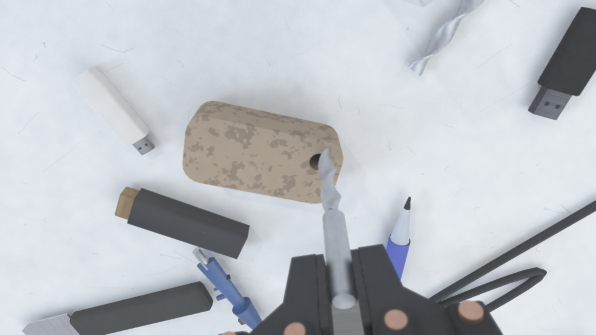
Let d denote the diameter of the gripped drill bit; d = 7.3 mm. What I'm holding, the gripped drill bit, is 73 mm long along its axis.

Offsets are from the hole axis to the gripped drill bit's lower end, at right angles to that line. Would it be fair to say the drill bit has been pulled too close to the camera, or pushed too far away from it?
pulled
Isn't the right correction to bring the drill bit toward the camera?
No
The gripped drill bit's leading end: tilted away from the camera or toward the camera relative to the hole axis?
Toward
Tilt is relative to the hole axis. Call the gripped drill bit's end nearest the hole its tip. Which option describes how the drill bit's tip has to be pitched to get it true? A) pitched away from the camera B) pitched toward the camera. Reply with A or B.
A
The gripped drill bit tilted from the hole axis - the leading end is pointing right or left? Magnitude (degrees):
Right, 1 degree
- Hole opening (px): (318, 162)
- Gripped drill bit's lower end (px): (325, 154)
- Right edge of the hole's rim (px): (328, 160)
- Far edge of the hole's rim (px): (320, 170)
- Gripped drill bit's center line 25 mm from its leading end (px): (329, 189)
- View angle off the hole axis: 28 degrees
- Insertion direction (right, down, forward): [-0.01, -0.48, 0.88]
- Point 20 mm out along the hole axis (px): (322, 186)
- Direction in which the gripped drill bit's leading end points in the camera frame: [0.00, -0.53, 0.85]
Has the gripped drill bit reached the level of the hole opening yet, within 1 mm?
Yes
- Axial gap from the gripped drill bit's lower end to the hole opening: 0.04 cm
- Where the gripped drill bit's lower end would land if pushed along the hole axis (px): (325, 153)
